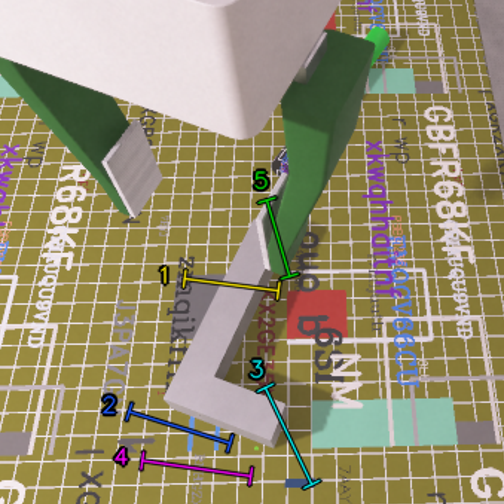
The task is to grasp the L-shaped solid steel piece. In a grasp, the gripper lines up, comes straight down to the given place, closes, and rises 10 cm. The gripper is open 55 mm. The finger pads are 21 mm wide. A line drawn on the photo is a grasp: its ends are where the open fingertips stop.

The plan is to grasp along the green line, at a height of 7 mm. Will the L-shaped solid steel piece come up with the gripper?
No.
